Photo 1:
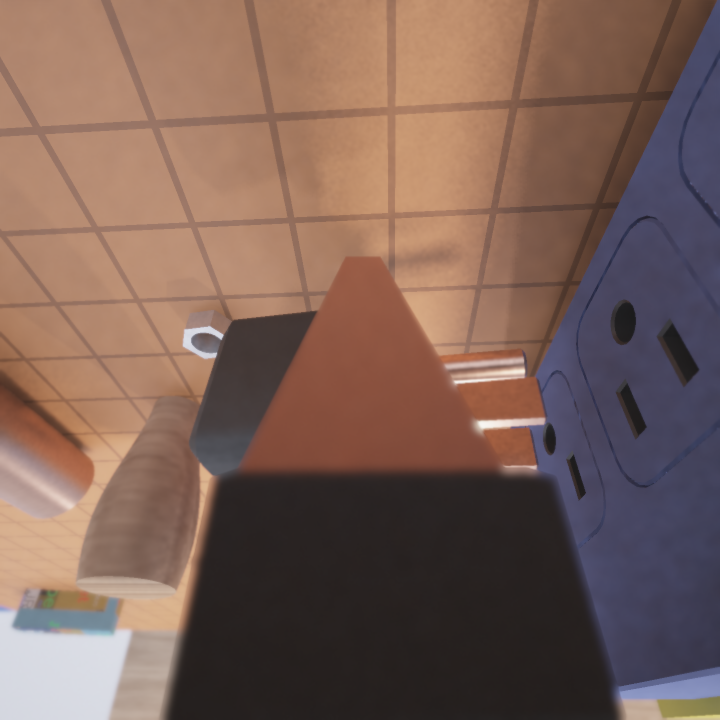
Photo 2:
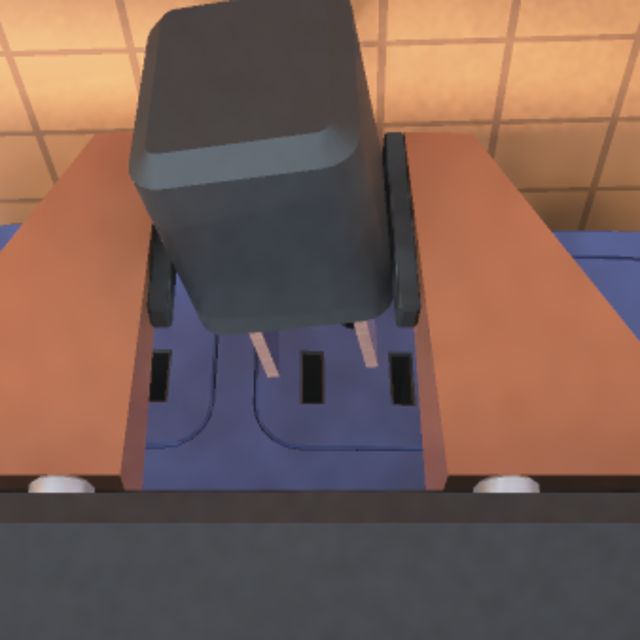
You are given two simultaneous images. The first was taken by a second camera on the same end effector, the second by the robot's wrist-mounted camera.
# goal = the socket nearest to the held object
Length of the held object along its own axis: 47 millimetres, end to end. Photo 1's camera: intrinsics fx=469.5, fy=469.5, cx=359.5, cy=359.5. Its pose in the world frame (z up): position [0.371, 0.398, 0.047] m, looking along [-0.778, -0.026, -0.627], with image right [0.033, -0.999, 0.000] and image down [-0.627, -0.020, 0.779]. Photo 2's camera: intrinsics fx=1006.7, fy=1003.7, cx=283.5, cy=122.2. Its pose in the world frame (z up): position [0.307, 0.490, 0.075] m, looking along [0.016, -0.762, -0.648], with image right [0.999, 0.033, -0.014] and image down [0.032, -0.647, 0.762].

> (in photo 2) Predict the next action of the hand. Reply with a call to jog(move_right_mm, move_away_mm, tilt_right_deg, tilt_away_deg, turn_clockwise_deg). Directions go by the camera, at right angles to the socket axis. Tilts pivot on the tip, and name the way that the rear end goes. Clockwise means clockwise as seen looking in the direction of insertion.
jog(5.0, 4.0, 12, -2, 1)
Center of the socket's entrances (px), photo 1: [637, 352]
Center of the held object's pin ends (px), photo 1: [532, 395]
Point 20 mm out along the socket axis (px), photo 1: [494, 353]
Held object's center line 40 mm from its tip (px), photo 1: [271, 413]
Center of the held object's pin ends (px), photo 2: [321, 317]
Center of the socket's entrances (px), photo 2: [355, 345]
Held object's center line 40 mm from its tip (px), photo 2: [255, 112]
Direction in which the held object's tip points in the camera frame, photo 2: [0.20, 0.68, 0.71]
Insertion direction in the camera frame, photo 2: [0.00, 0.65, 0.76]
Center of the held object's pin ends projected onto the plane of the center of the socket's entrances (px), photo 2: [318, 366]
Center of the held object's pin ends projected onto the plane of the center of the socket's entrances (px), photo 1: [629, 395]

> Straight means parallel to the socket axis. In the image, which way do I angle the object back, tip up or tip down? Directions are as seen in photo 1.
Tip down

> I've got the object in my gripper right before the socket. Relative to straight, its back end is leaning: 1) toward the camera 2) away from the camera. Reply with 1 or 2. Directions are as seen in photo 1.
2
